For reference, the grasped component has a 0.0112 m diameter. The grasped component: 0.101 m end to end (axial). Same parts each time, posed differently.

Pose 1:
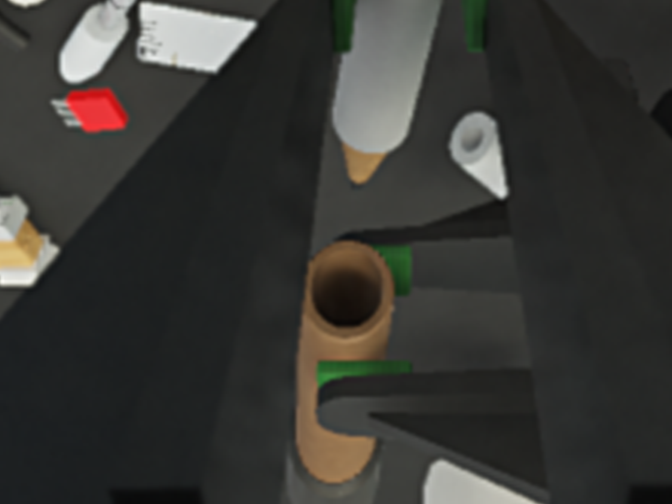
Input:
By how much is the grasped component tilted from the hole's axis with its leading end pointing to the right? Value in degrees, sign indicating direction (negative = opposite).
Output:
-5
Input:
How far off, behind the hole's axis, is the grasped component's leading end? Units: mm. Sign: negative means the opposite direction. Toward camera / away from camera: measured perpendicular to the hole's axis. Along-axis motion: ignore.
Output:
5.8
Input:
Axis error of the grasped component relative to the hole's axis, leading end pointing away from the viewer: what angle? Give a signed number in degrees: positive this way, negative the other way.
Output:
4
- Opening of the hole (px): (347, 287)
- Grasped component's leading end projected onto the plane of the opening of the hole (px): (350, 250)

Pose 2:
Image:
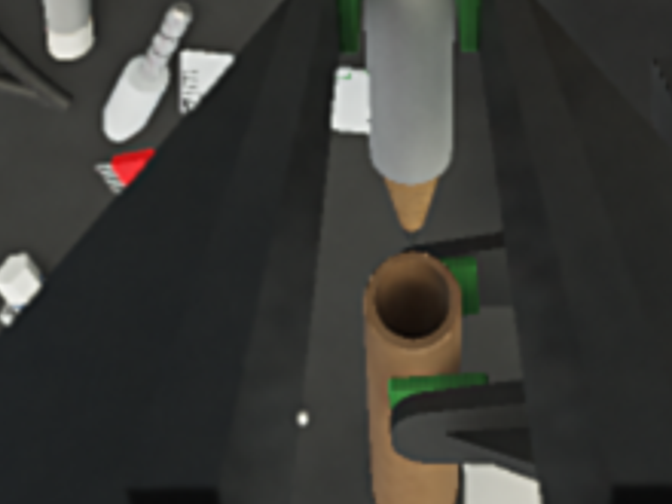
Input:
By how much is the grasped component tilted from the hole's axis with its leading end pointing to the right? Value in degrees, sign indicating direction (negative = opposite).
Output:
0
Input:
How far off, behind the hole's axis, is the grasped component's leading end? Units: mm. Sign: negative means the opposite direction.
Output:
0.0
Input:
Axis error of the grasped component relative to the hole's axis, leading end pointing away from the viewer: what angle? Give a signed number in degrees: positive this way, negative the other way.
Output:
0
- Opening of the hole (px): (412, 297)
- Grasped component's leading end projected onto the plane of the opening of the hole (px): (412, 297)

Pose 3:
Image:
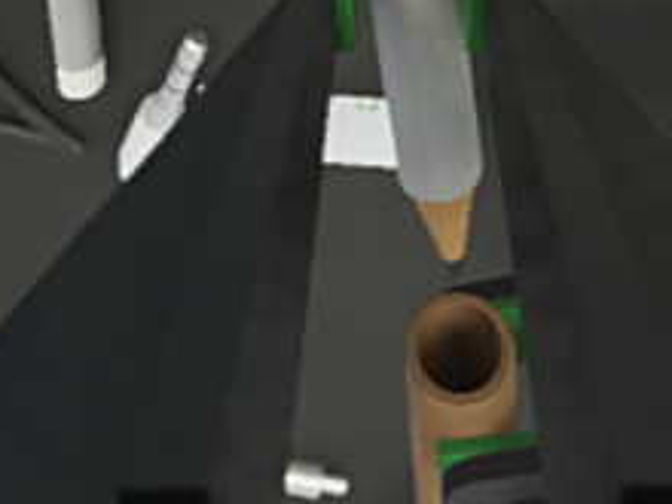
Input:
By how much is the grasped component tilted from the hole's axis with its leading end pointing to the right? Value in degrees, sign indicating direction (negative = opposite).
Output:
4
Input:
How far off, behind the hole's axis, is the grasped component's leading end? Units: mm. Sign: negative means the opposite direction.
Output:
3.7
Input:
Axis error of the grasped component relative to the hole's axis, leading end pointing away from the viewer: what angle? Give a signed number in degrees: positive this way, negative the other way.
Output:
-4
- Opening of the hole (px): (459, 345)
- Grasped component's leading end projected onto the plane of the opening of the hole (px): (457, 317)

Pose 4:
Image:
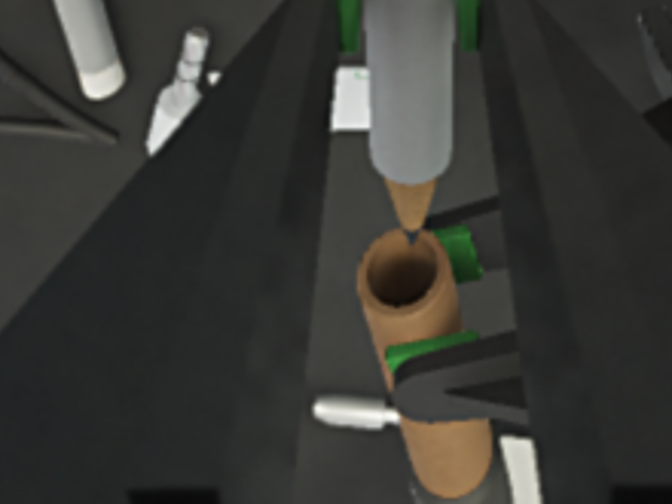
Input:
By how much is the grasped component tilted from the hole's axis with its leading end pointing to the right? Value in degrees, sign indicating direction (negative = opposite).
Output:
-10
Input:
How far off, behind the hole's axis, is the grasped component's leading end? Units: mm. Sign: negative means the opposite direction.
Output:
-5.6
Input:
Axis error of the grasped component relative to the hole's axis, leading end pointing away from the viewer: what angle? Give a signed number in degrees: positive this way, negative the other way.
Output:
3
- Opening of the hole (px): (402, 269)
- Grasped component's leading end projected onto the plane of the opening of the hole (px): (426, 297)

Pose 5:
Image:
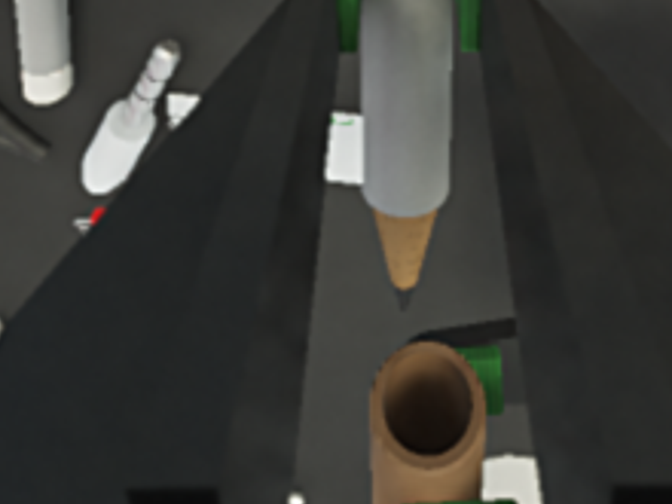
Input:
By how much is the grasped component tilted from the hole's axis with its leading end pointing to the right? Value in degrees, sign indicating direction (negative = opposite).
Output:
-1
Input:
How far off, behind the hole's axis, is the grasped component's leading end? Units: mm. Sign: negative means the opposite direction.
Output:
4.9
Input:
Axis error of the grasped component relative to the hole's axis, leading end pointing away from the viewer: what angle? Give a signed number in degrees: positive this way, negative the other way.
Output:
-9
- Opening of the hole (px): (427, 401)
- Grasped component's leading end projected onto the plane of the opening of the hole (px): (404, 359)

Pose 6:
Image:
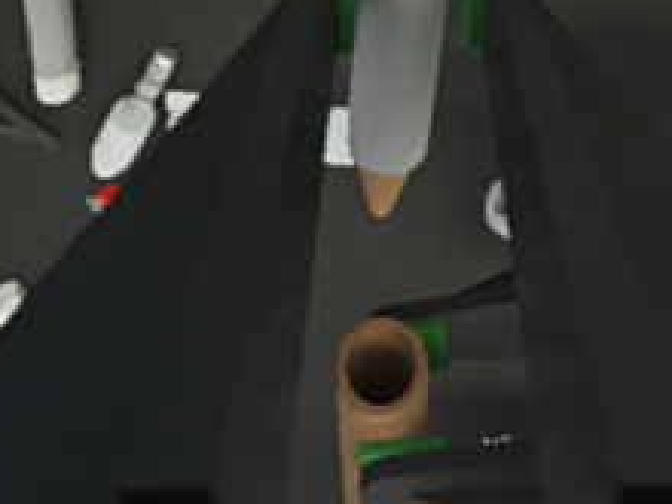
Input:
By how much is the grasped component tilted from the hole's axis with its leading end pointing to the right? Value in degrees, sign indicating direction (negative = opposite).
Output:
-6
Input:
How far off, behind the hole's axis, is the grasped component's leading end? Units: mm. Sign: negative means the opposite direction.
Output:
1.5
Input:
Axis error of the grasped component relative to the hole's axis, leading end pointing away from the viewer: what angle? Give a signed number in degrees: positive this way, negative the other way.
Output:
2
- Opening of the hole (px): (381, 363)
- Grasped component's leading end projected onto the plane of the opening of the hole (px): (382, 353)

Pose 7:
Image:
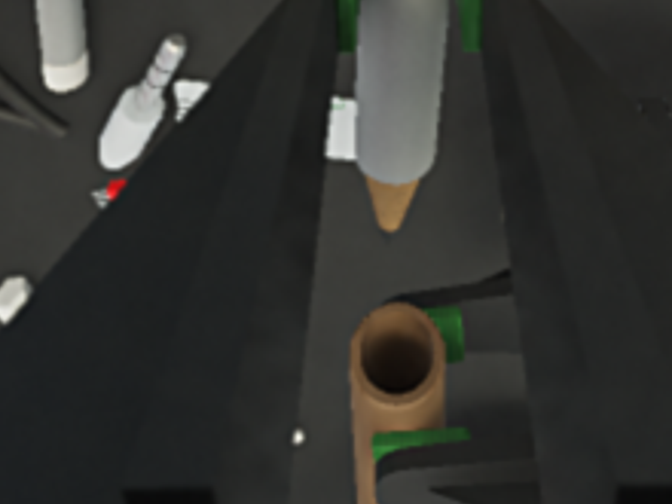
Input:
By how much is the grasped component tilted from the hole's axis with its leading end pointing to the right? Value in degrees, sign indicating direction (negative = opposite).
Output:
-4
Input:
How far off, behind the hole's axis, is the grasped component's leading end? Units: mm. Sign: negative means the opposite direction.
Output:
1.3
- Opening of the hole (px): (397, 351)
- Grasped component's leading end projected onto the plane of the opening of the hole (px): (390, 342)
